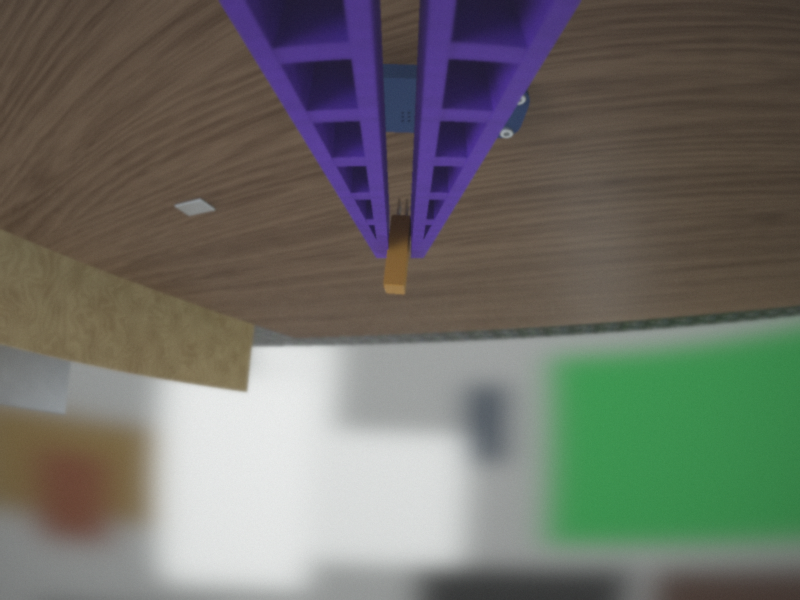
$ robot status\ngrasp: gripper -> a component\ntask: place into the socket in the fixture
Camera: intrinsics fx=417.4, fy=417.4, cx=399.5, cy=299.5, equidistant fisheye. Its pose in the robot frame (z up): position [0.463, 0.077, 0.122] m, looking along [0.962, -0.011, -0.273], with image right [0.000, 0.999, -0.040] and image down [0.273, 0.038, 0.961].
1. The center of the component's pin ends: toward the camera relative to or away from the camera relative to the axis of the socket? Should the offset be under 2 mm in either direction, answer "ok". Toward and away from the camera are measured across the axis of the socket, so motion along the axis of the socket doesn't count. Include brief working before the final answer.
Leading end at (403, 202), socket at (406, 116)
Gap along the axis ≈ 45.7 mm
Pushed straight in, it lands at (407, 102)
Its miss has a component of 14.1 px toward the camera
Scale that way ≈ 1.63 px/mm
Offset = 14.1 / 1.63 = 8.7 mm
So: Toward
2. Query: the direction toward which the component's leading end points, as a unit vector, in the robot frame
[0.01, 0.06, -1.00]
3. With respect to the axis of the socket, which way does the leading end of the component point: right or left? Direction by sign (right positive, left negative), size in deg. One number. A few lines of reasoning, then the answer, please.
Leading end at (403, 202)
30 mm back along its center line: (394, 287)
If it were straight, that would be at (400, 288)
The difference has a component of 5.7 px left
At about 3.24 px/mm, that's 5.7 / 3.24 = 1.8 mm
Its rear end leans asin(1.8 / 30) = 3° that way, so its leading end points right
So: +3
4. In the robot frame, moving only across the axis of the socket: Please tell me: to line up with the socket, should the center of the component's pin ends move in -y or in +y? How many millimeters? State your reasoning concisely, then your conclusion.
Move right ≈ -0.5 mm, along [0.01, 1.00, 0.00]
Move away from the camera ≈ 8.7 mm, along [1.00, -0.01, 0.00]
y: -0.5 × 1.0 + 8.7 × -0.01 = -0.6 mm
So: -y, 0.6 mm
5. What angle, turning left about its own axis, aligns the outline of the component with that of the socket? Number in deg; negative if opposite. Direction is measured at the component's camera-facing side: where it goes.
-4
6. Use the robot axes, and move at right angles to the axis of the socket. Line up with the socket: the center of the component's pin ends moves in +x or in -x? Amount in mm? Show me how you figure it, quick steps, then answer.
Move right ≈ -0.5 mm, along [0.01, 1.00, 0.00]
Move away from the camera ≈ 8.7 mm, along [1.00, -0.01, 0.00]
x: -0.5 × 0.01 + 8.7 × 1.0 = 8.7 mm
So: +x, 8.7 mm
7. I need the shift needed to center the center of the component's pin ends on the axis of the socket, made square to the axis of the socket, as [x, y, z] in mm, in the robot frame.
[8.6, -0.7, 0.0]
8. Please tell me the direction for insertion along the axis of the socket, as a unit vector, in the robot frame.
[0.00, 0.00, -1.00]
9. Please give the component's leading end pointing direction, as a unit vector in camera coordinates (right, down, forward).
[0.10, -0.95, 0.28]
